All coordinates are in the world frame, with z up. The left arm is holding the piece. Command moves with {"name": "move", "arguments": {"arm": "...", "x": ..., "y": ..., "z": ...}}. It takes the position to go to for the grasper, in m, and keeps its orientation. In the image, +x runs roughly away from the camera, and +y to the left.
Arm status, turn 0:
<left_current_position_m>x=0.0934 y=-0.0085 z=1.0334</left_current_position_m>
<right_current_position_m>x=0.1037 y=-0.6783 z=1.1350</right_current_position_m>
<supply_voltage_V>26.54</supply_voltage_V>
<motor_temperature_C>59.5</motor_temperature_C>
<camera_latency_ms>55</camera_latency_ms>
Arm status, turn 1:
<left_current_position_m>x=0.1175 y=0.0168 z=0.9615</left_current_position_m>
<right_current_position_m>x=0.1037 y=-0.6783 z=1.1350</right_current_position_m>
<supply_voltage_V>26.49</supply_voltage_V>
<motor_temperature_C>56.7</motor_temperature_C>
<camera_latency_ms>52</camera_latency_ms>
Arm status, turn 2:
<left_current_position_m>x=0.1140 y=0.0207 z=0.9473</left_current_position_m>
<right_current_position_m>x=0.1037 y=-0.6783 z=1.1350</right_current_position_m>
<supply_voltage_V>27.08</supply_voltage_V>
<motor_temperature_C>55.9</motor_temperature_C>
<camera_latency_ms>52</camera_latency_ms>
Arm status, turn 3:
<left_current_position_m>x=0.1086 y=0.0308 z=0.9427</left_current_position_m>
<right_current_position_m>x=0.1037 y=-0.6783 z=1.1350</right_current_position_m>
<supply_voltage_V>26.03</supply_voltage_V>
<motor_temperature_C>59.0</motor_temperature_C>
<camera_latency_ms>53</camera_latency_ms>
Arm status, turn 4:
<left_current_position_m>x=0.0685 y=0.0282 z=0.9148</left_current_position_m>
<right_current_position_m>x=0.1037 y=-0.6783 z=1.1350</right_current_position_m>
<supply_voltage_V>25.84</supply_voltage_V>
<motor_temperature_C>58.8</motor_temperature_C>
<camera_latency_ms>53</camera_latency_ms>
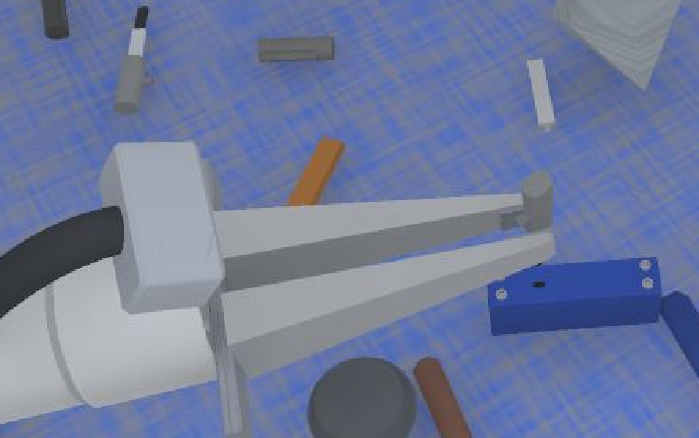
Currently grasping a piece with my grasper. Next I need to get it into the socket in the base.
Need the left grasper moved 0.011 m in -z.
{"name": "move", "arguments": {"arm": "left", "x": 0.0685, "y": 0.0282, "z": 0.9038}}
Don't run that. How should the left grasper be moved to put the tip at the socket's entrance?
{"name": "move", "arguments": {"arm": "left", "x": 0.0698, "y": 0.0291, "z": 0.8942}}
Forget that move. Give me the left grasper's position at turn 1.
x=0.1175 y=0.0168 z=0.9615
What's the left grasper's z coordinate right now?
0.9148 m
